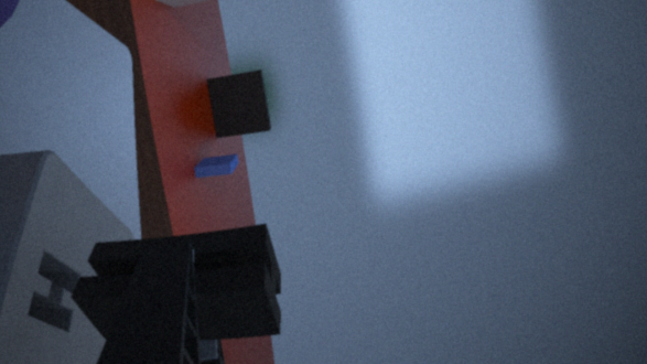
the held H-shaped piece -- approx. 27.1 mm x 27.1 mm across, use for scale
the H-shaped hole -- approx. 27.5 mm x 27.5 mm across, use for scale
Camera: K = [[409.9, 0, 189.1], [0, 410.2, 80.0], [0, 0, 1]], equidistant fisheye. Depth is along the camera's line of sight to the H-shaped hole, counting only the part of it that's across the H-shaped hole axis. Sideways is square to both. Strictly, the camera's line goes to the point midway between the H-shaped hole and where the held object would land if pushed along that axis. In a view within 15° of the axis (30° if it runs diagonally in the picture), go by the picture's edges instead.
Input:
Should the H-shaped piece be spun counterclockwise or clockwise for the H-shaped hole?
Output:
Counterclockwise
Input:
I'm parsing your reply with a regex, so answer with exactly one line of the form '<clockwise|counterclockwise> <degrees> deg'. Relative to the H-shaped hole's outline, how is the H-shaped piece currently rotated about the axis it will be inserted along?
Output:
clockwise 22 deg
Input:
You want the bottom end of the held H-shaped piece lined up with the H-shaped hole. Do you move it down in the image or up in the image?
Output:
down
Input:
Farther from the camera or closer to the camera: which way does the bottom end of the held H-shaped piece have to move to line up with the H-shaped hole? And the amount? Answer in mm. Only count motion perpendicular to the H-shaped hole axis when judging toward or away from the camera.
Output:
farther, 3 mm
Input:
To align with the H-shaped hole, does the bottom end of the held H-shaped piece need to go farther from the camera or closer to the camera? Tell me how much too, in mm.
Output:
farther, 3 mm
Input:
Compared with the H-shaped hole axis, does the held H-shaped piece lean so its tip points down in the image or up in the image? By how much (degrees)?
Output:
down, 3°
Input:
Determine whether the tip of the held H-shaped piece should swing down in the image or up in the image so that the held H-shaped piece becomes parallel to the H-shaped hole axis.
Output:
up
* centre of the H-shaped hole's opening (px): (56, 293)
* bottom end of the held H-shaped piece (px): (99, 291)
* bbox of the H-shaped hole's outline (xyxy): [30, 251, 78, 331]
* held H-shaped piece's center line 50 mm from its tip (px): (229, 284)
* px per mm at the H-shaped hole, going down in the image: 2.4
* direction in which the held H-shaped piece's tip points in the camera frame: [-0.94, 0.23, 0.27]
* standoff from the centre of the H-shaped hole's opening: 22 mm
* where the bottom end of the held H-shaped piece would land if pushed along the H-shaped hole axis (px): (52, 287)
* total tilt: 4°
